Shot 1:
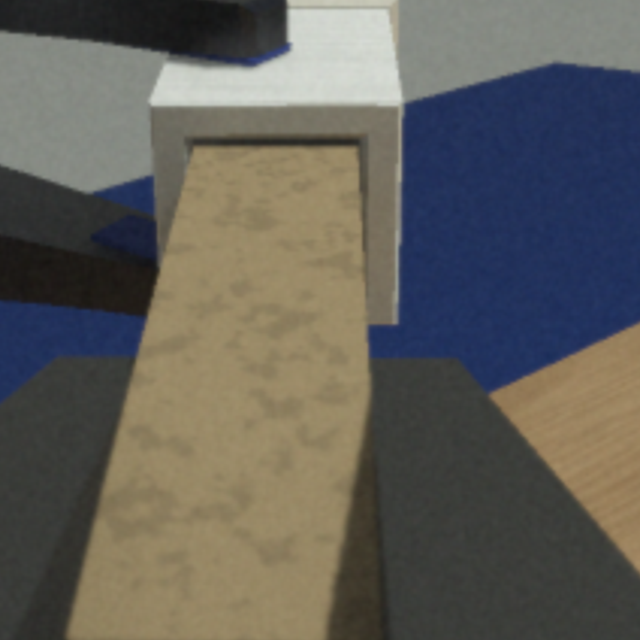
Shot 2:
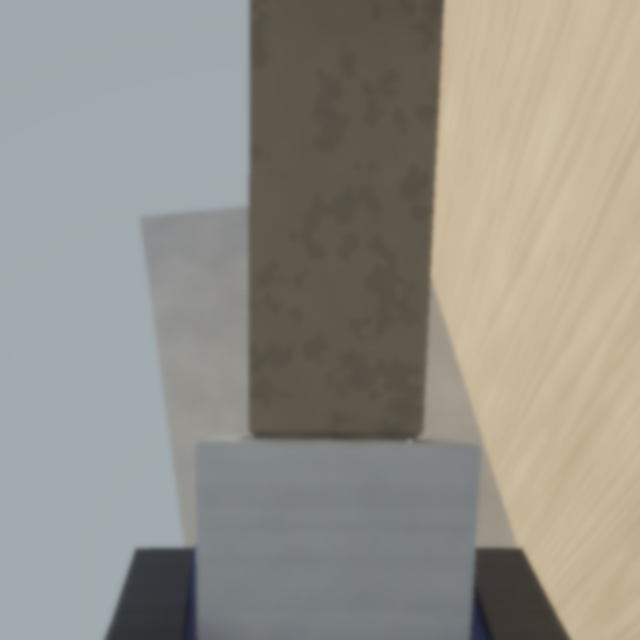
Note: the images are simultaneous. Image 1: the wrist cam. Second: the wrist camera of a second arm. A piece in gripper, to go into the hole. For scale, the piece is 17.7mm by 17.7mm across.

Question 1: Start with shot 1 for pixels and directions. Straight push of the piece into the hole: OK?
Yes. It's lined up and straight, so slide it straight in.
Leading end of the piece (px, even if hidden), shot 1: (277, 219)
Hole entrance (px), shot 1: (277, 218)
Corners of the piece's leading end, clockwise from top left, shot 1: (202, 151), (350, 151), (349, 284), (208, 284)
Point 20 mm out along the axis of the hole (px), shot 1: (269, 303)
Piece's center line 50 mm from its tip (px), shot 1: (252, 488)
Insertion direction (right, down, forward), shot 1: [0.00, -0.46, 0.89]
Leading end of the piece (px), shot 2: (330, 437)
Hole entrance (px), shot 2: (330, 438)
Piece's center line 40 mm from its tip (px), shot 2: (340, 33)
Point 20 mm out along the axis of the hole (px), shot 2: (335, 247)
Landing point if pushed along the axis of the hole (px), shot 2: (330, 438)
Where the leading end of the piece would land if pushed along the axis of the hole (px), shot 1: (277, 218)
